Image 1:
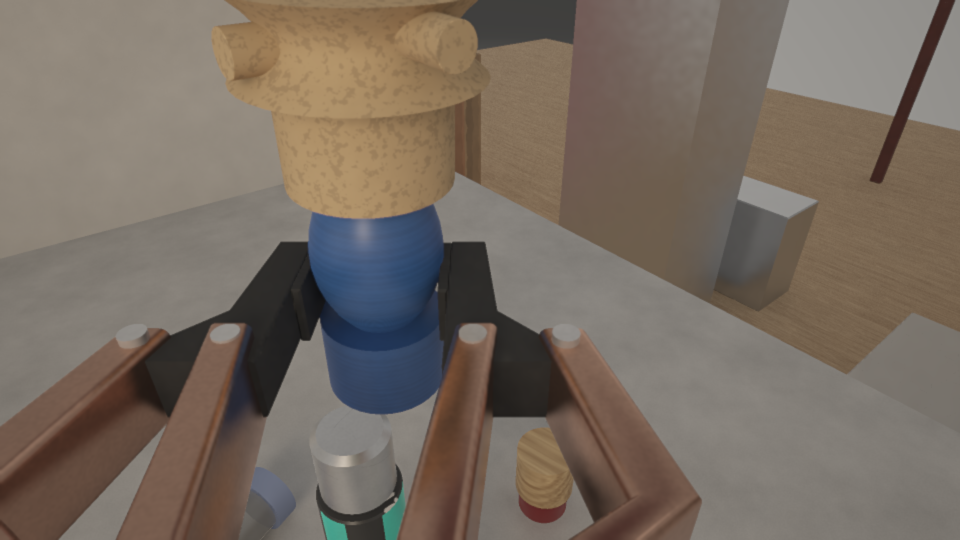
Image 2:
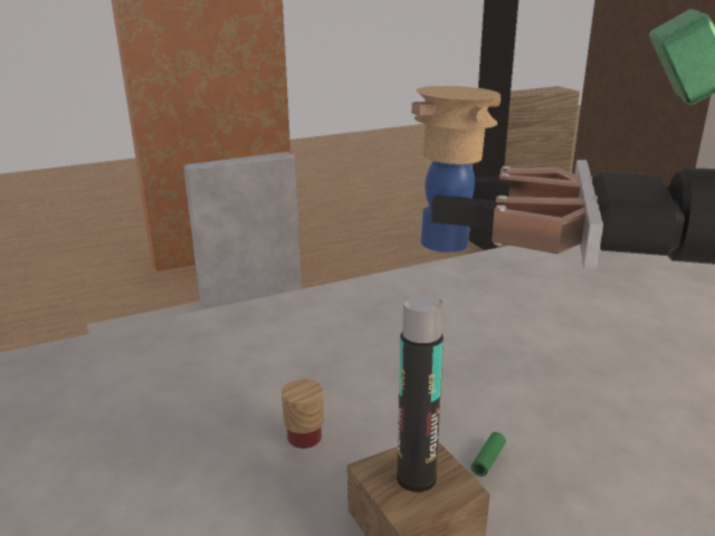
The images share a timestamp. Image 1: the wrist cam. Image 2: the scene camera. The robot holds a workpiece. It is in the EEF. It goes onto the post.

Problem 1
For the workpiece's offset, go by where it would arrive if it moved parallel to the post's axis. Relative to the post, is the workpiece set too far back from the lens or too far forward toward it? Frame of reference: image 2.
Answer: Too far back from the lens, 13 mm.

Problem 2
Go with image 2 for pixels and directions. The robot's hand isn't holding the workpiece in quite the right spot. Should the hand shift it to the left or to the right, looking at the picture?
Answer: It should shift it to the left.

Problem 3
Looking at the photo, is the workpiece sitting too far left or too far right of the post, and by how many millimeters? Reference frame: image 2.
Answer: Too far right, 10 mm

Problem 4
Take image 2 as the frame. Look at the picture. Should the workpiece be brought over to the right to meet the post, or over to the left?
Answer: left

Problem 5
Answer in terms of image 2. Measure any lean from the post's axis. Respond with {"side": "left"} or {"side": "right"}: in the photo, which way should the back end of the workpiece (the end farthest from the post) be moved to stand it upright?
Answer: {"side": "left"}

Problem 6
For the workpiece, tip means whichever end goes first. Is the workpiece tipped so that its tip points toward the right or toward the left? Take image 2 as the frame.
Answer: Its tip points toward the left.

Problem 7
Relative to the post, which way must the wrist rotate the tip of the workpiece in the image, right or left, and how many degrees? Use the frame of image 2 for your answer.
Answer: Right, 2 degrees
